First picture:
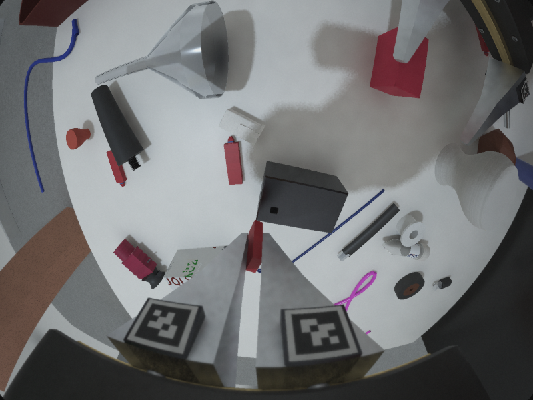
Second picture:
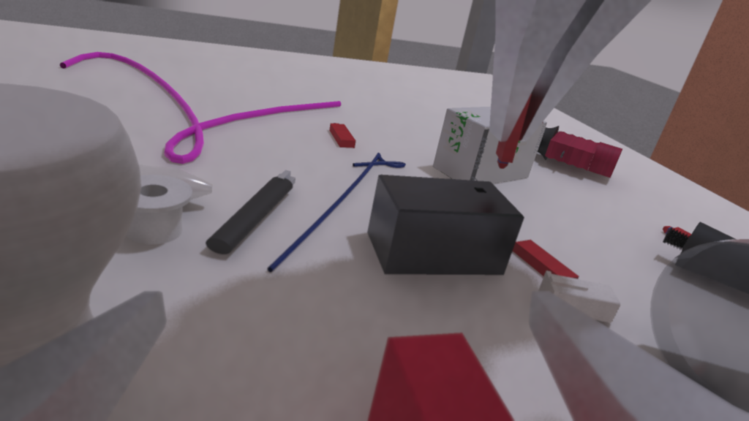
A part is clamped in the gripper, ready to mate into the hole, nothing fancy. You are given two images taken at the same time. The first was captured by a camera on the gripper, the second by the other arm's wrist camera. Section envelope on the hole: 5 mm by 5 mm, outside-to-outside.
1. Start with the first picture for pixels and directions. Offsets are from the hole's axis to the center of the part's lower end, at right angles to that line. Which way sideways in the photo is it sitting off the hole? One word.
left
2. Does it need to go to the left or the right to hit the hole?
right
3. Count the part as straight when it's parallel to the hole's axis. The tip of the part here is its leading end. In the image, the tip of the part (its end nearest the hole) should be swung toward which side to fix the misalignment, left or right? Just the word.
right
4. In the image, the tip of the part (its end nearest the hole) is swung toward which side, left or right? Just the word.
left
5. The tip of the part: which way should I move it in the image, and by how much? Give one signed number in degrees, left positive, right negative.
-3°
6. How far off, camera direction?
4.7 mm too far from the camera.
